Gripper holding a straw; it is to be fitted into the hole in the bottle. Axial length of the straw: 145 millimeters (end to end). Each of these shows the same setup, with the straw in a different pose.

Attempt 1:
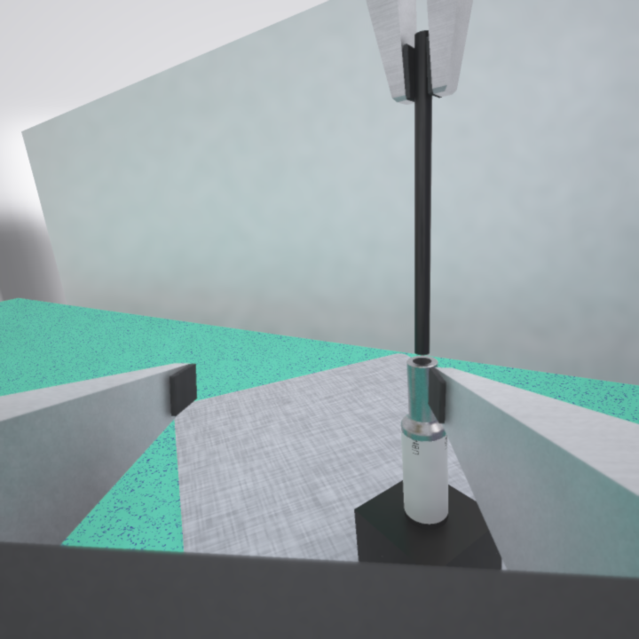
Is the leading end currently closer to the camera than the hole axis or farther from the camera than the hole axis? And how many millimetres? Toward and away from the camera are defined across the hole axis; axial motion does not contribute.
Farther, 2 mm

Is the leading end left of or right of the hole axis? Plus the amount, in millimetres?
0 mm

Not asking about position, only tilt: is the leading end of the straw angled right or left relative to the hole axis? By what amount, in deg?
Left, 2°

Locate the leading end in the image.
[422, 352]

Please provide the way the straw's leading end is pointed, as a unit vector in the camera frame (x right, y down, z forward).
[0.06, 0.97, 0.25]

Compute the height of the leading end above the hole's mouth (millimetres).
4 mm

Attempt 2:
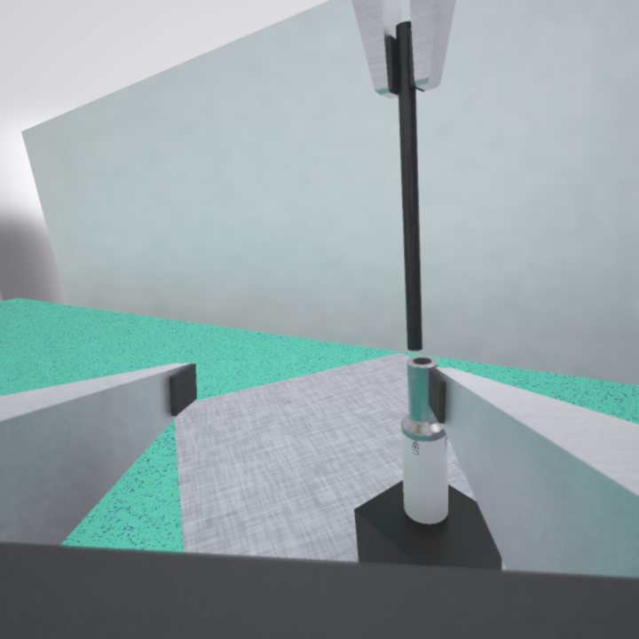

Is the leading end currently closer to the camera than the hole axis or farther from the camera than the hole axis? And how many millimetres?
Farther, 1 mm

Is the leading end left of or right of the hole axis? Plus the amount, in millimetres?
Left, 3 mm

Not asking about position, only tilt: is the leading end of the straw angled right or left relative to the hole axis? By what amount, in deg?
0°

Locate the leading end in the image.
[414, 348]

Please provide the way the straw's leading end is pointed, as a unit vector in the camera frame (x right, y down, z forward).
[0.09, 0.96, 0.27]

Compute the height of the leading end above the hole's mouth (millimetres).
7 mm

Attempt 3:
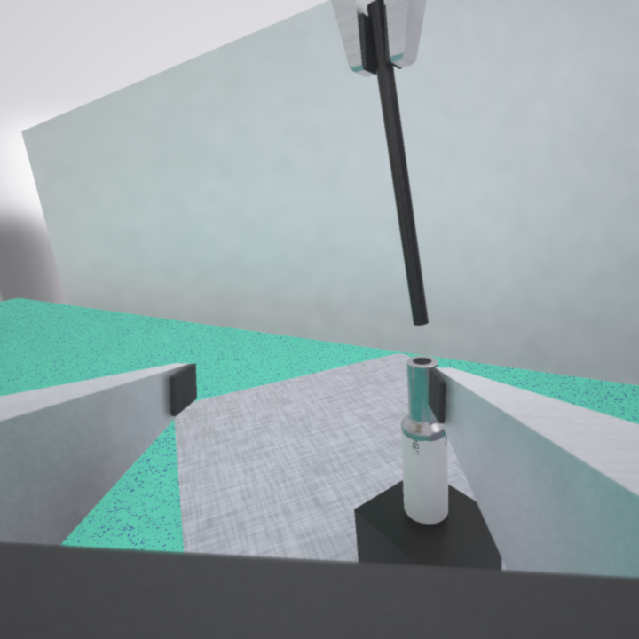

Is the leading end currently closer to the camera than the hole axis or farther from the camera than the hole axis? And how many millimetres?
Farther, 3 mm

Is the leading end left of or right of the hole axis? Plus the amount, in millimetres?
0 mm

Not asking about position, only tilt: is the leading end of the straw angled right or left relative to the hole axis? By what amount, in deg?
Right, 6°

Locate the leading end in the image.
[421, 323]

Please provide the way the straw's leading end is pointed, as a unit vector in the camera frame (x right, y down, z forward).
[0.19, 0.96, 0.22]

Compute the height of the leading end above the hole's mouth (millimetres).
19 mm

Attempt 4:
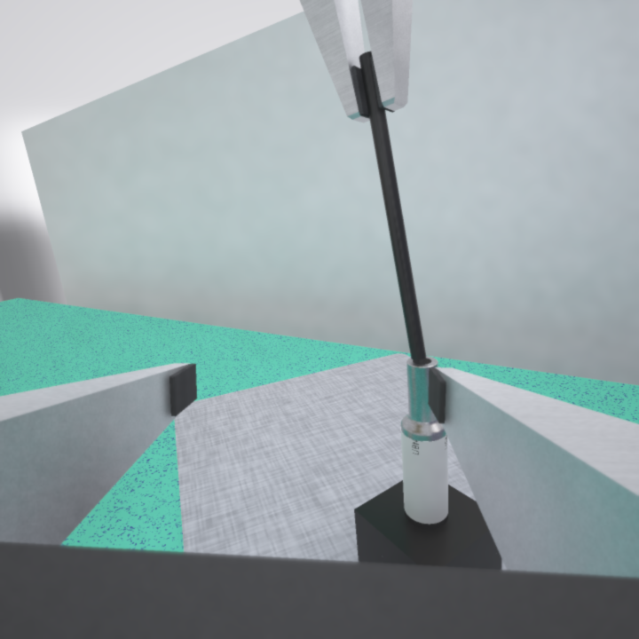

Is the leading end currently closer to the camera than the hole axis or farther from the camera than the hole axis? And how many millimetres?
0 mm

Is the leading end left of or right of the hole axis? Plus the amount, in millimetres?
Left, 2 mm

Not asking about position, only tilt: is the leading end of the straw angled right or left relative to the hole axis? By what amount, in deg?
Right, 8°

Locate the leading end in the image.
[418, 357]

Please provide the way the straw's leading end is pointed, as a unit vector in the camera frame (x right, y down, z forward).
[0.20, 0.96, 0.17]

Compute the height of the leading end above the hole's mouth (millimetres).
2 mm

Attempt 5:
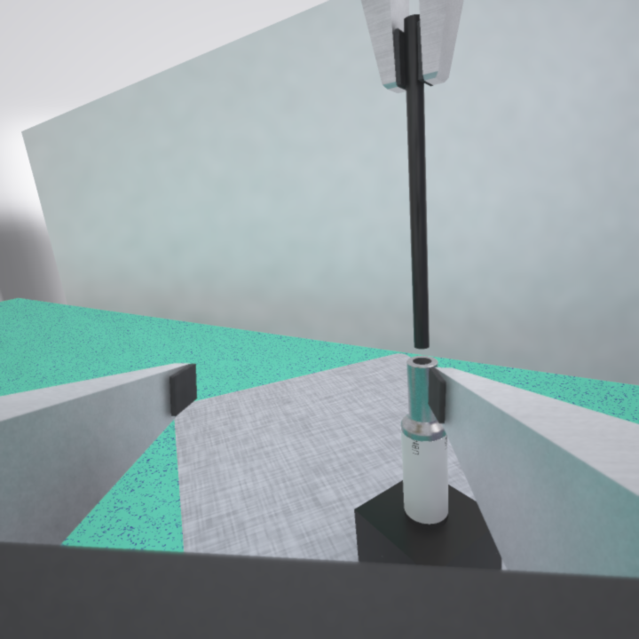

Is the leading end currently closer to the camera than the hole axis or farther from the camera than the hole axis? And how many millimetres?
0 mm

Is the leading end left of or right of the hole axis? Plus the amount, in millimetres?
0 mm

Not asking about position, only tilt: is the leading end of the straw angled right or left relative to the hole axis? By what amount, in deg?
0°

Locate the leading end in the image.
[421, 346]

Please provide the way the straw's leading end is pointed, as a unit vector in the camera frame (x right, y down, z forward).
[0.09, 0.96, 0.27]

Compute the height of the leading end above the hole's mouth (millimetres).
8 mm

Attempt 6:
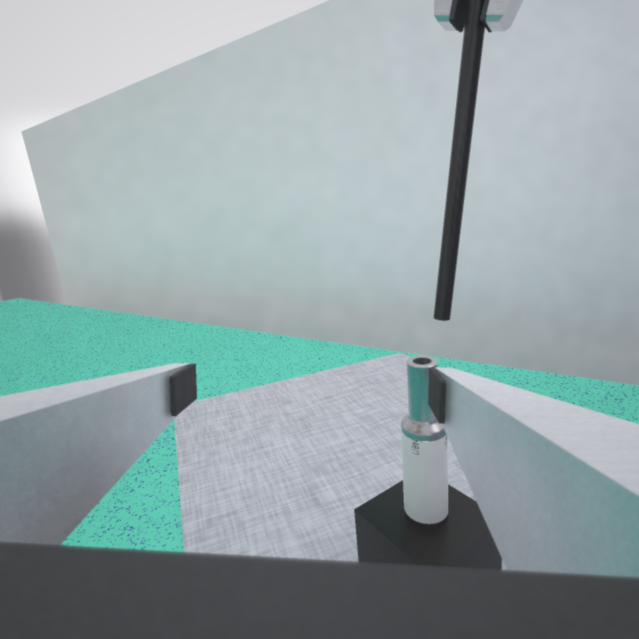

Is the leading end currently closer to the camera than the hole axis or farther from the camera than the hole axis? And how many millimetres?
Closer, 7 mm

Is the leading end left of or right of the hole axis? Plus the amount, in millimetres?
Right, 10 mm

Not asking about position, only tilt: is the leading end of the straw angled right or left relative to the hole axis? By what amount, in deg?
Left, 7°

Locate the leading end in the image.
[441, 318]

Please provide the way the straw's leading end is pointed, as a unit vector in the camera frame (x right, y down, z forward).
[-0.02, 0.95, 0.30]

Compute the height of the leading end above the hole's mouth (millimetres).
25 mm

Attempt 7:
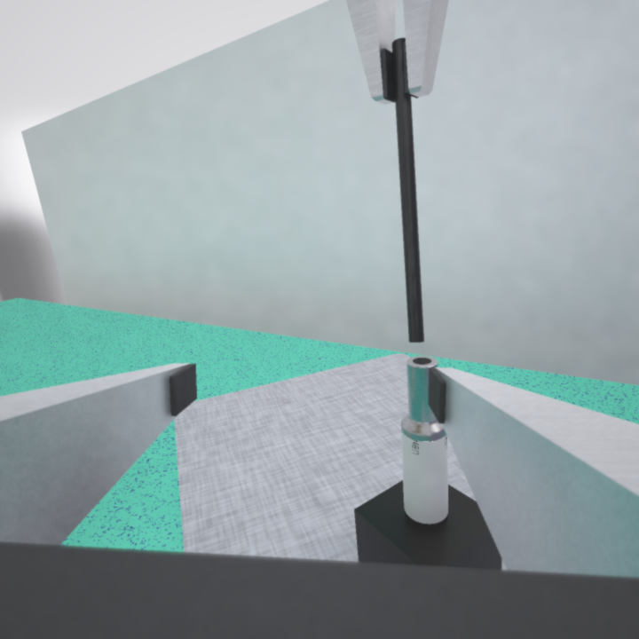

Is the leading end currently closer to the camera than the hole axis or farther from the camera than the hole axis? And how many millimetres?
Farther, 1 mm

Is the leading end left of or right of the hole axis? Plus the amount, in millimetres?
Left, 2 mm

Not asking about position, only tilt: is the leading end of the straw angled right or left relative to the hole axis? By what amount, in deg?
Right, 2°

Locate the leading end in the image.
[416, 341]

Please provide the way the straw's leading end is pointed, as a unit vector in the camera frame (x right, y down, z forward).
[0.08, 0.99, 0.09]

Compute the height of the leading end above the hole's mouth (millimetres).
10 mm

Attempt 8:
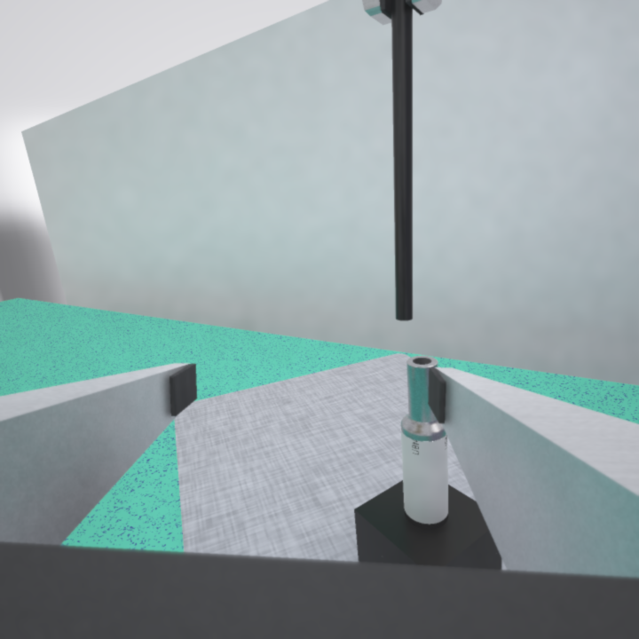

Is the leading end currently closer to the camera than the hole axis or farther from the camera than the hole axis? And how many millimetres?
Closer, 19 mm

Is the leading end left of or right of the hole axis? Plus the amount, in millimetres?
Left, 8 mm

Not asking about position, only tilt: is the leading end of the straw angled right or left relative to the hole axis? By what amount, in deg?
Left, 2°

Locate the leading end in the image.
[404, 318]

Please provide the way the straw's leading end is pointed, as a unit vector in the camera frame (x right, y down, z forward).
[0.07, 0.95, 0.29]

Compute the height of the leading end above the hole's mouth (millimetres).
29 mm
